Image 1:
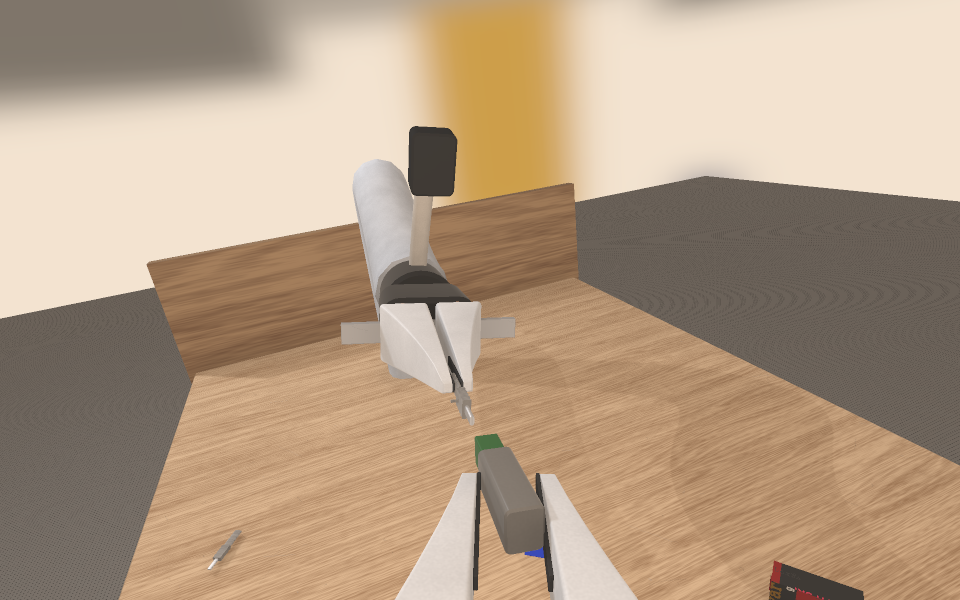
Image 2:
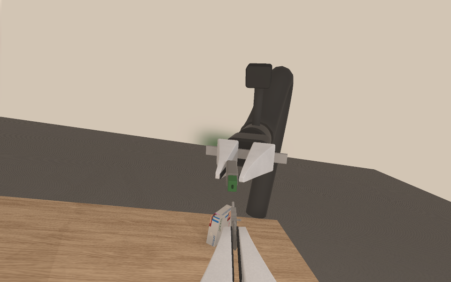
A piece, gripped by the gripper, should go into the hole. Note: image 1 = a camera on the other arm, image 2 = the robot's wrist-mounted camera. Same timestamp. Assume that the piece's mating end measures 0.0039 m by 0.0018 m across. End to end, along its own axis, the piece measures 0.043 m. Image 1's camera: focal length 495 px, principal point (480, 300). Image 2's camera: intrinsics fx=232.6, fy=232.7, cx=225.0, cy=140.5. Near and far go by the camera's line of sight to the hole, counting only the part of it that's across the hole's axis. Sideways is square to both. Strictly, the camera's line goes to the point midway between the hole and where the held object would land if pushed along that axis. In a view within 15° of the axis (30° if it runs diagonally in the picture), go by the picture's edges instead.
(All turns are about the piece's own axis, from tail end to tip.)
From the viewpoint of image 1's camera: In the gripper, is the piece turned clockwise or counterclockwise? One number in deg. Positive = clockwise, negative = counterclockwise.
0
